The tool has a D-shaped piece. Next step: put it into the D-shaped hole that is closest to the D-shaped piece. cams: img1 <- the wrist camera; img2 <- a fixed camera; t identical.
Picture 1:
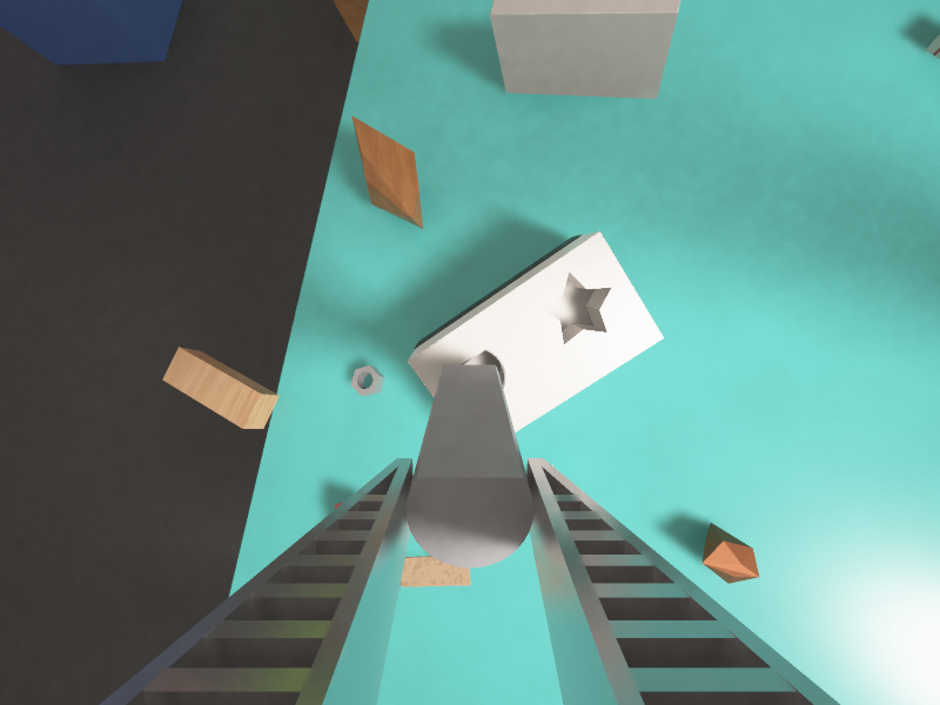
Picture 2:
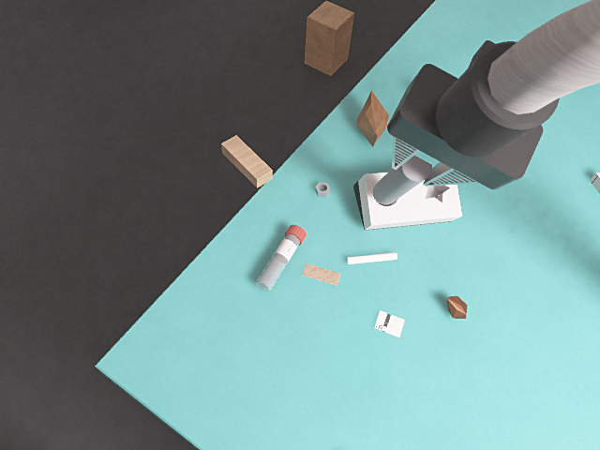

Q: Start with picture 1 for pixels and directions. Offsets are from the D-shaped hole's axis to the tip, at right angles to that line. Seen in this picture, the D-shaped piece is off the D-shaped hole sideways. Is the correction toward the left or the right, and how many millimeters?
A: Toward the right, 2.4 mm
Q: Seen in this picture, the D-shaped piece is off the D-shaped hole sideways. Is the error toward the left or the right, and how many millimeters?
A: Toward the left, 2.4 mm
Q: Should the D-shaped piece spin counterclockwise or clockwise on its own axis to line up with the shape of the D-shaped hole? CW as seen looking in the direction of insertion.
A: Counterclockwise
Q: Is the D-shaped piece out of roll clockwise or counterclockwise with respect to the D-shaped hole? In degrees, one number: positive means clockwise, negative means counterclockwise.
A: 34
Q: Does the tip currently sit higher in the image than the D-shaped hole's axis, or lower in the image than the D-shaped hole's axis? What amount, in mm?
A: Lower, 0.7 mm
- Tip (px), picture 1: (469, 381)
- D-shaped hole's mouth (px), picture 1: (474, 377)
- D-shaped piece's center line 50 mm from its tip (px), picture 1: (469, 411)
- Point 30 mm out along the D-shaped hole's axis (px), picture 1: (474, 393)
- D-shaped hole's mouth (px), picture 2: (386, 193)
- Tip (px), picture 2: (385, 192)
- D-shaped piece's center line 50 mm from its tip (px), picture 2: (396, 183)
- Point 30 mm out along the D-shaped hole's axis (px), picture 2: (392, 188)
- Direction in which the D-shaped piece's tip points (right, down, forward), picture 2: [-0.10, 0.15, 0.98]
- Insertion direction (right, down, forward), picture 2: [-0.10, 0.15, 0.98]
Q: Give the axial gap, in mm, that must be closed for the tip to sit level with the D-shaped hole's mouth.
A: Hard to tell from this far: about 0 to 16 mm. A closer look would help.
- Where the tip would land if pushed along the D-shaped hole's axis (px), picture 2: (384, 193)
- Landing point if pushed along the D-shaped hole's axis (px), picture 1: (469, 379)
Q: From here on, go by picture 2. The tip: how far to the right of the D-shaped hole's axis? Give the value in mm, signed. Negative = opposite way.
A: -2.5
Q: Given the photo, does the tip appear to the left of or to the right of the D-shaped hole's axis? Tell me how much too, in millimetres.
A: Left, 2.5 mm
